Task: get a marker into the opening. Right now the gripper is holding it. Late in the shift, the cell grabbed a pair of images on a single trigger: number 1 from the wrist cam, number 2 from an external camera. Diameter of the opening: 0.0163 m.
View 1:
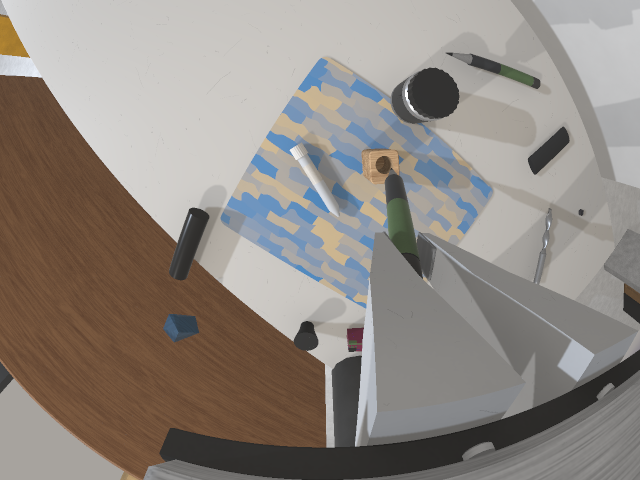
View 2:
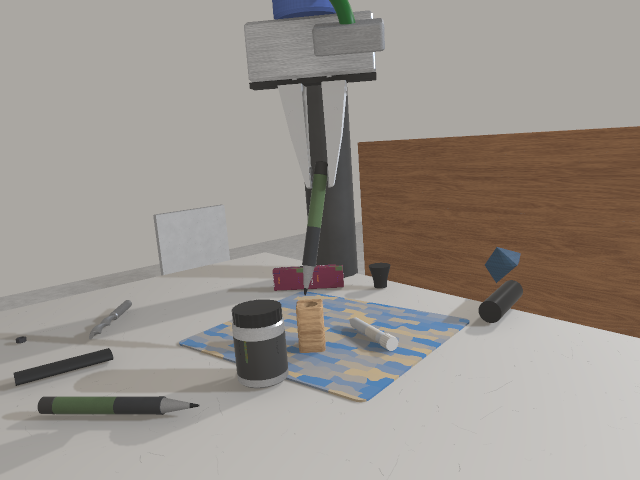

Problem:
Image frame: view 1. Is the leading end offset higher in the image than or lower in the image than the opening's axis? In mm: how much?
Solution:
Lower, 2 mm
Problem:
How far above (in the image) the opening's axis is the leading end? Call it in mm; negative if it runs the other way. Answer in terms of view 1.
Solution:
-2
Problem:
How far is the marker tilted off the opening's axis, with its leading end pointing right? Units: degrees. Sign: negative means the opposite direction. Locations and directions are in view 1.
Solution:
10
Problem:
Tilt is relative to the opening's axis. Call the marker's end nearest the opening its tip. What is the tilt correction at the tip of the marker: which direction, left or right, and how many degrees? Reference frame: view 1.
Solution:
Left, 10°
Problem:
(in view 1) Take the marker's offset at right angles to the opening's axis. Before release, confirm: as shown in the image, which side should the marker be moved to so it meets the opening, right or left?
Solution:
Left
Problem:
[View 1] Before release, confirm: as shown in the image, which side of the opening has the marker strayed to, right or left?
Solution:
Right
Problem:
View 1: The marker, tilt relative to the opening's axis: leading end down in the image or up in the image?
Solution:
Up
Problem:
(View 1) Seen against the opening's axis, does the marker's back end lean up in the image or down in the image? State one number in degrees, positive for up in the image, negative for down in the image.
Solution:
-15
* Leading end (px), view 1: (391, 168)
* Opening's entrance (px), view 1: (384, 165)
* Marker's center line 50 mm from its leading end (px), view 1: (395, 194)
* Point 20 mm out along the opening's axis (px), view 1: (390, 167)
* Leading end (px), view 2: (305, 295)
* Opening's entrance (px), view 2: (309, 304)
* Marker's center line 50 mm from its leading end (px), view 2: (311, 247)
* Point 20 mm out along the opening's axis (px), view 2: (308, 285)
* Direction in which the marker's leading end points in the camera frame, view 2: [-0.13, 0.99, -0.06]
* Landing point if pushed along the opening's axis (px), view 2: (305, 303)
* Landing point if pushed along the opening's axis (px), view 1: (389, 167)
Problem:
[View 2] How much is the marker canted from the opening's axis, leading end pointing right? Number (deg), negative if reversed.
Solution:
-12
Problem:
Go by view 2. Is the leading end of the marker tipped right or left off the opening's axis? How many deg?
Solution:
Left, 12°
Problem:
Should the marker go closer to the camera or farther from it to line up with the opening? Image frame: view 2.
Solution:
Closer
